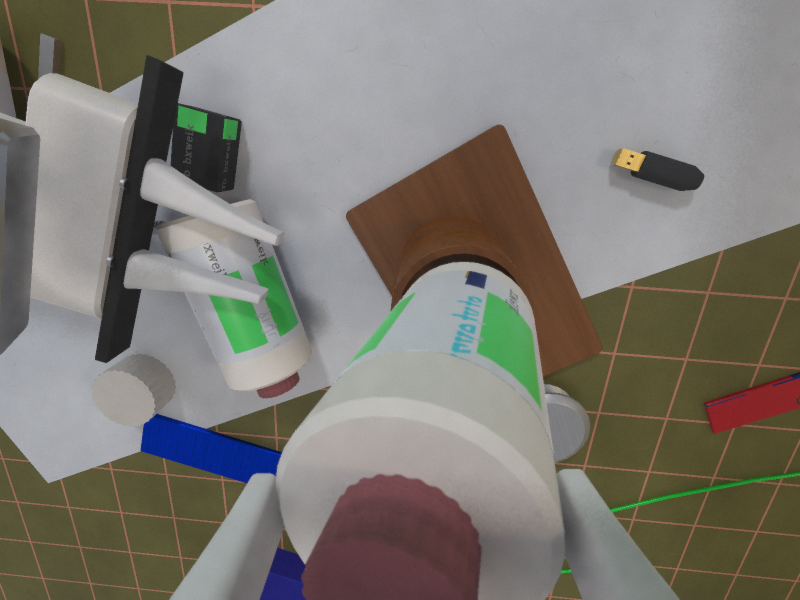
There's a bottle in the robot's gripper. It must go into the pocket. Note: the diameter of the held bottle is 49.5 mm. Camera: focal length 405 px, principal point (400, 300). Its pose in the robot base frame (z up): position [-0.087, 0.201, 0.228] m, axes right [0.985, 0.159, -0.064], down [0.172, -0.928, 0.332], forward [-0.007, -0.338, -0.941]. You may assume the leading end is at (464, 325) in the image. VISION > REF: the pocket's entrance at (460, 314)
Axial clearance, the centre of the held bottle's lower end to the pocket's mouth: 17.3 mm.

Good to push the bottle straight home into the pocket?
No. Swing the bottle's rear end 11 degrees right and 3 degrees away from the camera, pivoting on its leading end. Shift the bottle 2.5 mm away from the camera. Then guide it straight in.
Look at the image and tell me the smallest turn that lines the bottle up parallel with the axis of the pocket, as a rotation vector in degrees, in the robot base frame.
[-1, 11, 0]
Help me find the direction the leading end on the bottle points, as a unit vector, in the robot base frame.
[0.19, 0.02, -0.98]
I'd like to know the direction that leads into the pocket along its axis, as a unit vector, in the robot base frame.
[0.00, 0.00, -1.00]
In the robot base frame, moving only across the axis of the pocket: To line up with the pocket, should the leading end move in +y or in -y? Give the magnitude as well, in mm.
2.5 mm -y
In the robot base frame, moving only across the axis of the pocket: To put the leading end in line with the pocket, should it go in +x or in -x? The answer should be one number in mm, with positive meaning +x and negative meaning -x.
0.4
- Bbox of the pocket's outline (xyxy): [399, 253, 524, 369]
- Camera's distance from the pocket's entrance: 17.0 cm
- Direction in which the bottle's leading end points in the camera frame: [0.25, -0.32, 0.91]
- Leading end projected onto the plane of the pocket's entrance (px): (461, 309)
